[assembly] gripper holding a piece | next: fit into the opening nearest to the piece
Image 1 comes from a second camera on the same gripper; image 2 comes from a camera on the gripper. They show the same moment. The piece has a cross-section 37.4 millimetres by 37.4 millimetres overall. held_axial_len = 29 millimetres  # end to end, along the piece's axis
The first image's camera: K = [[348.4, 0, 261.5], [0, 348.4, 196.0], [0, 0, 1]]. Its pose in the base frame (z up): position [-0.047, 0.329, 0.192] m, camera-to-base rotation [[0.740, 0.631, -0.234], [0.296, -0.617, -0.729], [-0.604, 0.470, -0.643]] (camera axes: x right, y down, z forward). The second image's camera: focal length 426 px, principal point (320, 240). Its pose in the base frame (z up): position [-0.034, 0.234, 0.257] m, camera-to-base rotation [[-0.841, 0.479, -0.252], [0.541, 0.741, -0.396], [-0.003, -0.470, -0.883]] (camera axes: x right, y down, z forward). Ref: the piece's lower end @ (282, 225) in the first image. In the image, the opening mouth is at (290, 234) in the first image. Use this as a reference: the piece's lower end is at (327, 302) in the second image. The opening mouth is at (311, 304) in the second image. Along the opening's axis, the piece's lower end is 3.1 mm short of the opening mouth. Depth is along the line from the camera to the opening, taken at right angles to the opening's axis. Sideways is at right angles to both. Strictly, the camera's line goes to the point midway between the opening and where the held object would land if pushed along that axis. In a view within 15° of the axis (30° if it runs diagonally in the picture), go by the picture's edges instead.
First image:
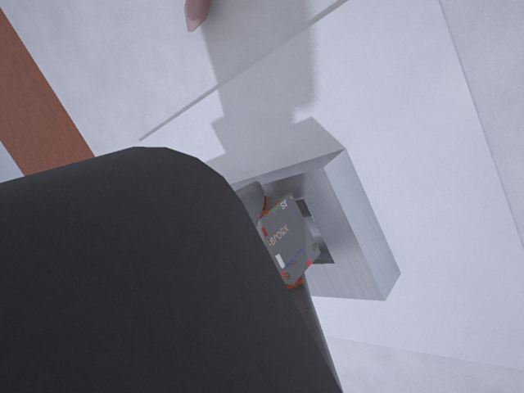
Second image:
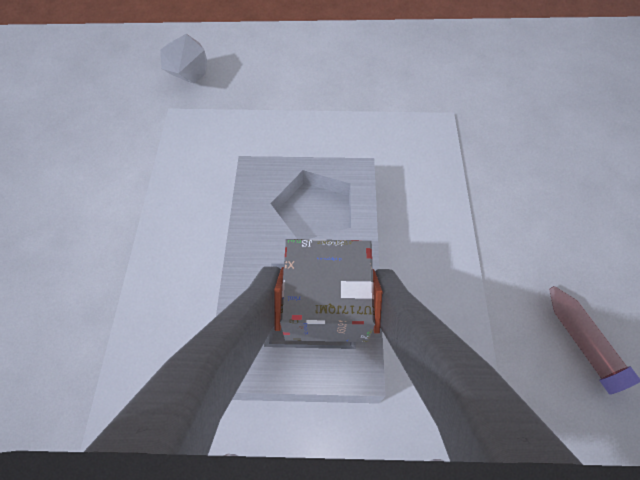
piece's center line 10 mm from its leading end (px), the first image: (272, 235)
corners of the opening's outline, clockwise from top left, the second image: (274, 267), (350, 268), (351, 344), (268, 342)
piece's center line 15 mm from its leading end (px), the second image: (327, 290)
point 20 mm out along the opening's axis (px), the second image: (310, 288)
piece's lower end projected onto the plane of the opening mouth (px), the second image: (327, 304)
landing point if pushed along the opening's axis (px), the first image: (285, 223)
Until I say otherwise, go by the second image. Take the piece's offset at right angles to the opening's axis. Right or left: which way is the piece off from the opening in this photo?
It's off to the right.
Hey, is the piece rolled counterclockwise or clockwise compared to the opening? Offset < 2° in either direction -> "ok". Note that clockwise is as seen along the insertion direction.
ok
